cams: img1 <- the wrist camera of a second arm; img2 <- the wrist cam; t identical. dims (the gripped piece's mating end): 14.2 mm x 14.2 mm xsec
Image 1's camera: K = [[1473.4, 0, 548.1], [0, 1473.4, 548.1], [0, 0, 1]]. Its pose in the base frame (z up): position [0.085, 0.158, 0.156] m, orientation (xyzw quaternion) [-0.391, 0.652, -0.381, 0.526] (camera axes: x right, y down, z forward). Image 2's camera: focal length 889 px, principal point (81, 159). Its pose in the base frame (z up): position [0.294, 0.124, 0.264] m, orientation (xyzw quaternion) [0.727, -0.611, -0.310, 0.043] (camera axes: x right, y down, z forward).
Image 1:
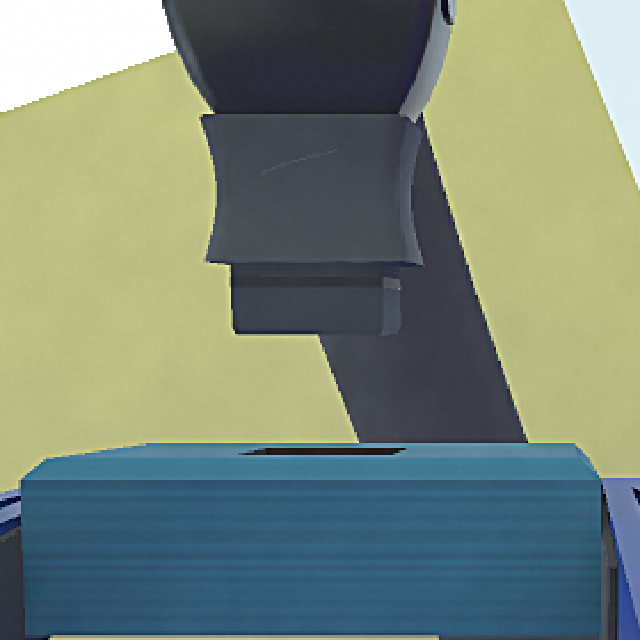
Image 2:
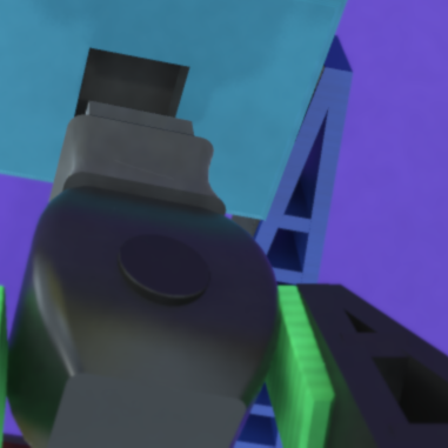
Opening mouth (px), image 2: (128, 102)
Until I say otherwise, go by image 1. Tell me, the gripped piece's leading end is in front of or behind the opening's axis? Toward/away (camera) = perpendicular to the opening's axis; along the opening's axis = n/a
In front
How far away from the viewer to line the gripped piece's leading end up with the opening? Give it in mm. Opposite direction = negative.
1.9
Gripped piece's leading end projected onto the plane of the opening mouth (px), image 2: (124, 113)
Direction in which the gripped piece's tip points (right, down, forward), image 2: [0.01, -0.54, 0.84]
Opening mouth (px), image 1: (326, 451)
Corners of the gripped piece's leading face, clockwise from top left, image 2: (91, 100), (188, 120), (161, 199), (70, 182)
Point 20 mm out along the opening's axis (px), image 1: (323, 249)
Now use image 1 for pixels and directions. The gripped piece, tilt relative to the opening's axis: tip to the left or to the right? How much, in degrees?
0°
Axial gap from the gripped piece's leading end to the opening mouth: 11.6 mm
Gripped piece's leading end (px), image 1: (320, 334)
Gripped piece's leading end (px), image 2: (127, 151)
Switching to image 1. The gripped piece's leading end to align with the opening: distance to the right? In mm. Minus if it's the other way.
0.4
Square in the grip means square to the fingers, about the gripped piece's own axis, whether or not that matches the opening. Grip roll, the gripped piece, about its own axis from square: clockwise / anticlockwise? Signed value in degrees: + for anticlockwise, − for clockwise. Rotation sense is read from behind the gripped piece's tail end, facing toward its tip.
-12
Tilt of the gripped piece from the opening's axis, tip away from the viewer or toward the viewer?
Away
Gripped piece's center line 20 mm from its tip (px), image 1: (315, 124)
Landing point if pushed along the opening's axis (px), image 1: (322, 452)
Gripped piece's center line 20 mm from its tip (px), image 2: (132, 240)
